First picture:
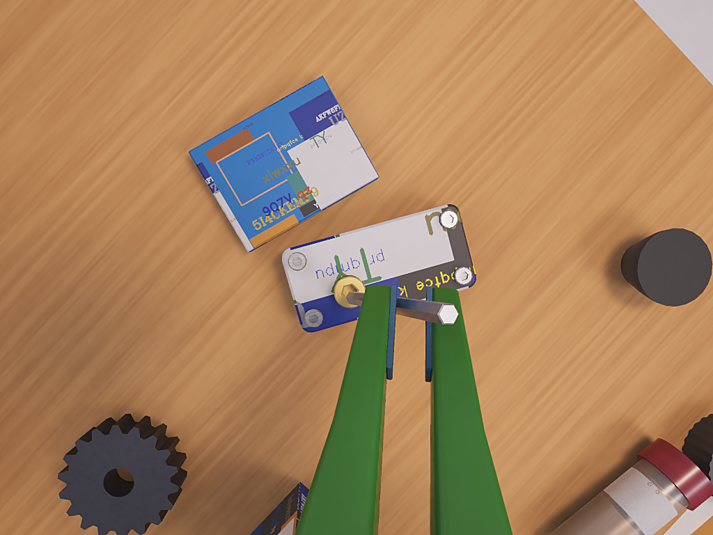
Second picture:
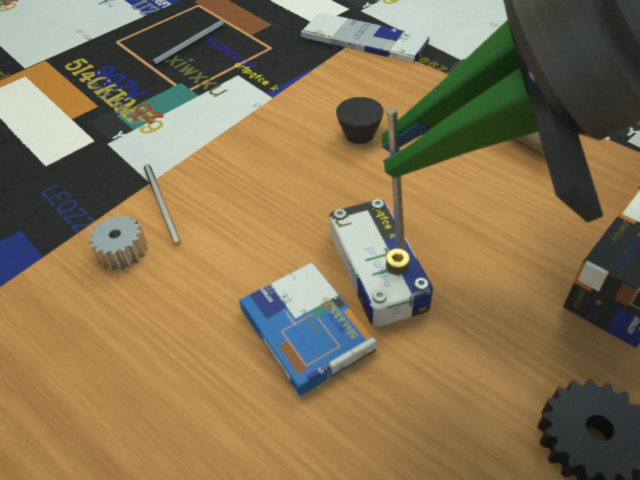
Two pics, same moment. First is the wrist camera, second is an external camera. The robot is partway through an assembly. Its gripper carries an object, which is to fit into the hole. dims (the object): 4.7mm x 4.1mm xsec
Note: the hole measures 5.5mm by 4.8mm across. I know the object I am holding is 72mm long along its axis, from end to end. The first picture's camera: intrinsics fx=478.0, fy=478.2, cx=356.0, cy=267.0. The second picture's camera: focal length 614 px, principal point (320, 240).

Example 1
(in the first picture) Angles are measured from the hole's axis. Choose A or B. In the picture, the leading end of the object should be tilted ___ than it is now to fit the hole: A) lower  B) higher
B
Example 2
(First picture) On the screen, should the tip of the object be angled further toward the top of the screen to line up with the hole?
Yes
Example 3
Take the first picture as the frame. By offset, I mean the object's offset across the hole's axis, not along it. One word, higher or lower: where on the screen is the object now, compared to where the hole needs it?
lower
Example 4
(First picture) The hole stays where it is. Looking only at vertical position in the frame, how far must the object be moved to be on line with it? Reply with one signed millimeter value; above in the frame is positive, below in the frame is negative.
+1.0 mm
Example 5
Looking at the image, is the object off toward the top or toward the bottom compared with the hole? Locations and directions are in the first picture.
It's off toward the bottom of the image.
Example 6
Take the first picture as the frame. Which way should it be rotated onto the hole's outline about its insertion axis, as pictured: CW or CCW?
CCW
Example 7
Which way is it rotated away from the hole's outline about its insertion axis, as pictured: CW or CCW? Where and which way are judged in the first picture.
CW
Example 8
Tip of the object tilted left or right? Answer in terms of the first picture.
Left
